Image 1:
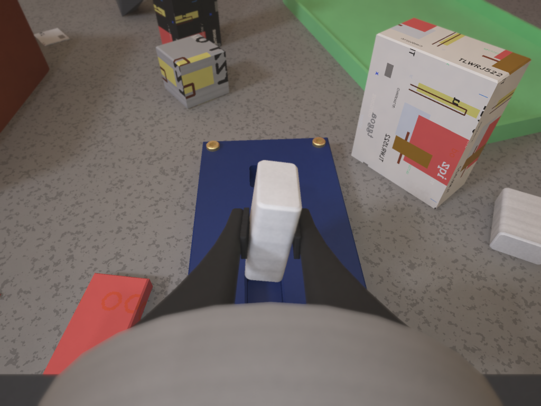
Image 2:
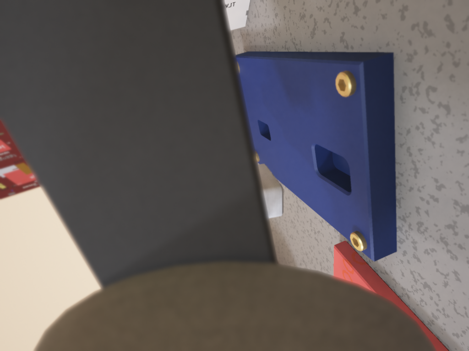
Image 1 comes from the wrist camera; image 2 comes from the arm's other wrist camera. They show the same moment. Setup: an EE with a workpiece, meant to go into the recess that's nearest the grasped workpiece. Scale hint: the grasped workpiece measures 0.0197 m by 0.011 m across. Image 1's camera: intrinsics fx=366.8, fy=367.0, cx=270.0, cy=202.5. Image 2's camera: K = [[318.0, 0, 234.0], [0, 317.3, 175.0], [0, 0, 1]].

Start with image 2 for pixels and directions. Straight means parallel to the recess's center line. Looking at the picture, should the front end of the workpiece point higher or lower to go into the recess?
higher
